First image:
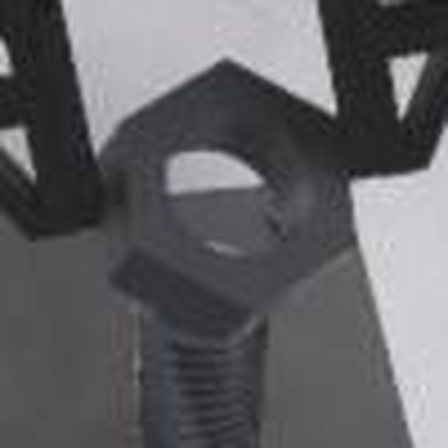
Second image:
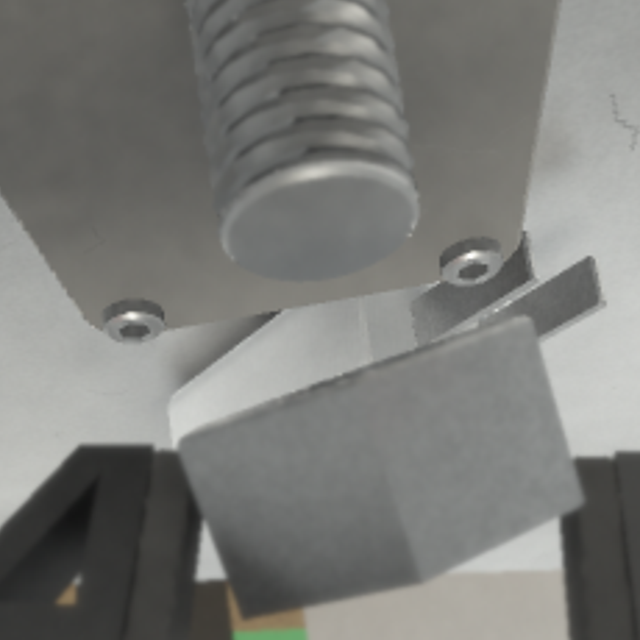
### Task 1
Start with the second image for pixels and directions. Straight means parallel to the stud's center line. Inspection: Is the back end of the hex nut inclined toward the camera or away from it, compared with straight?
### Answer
The back end is inclined 24.8° away from the camera.
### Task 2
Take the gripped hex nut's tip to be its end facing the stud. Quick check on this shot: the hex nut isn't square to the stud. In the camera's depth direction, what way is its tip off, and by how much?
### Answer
Toward the camera, 24.8°
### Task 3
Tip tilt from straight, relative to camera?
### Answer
24.8° toward the camera.
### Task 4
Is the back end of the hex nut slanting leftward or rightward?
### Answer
It slants rightward.
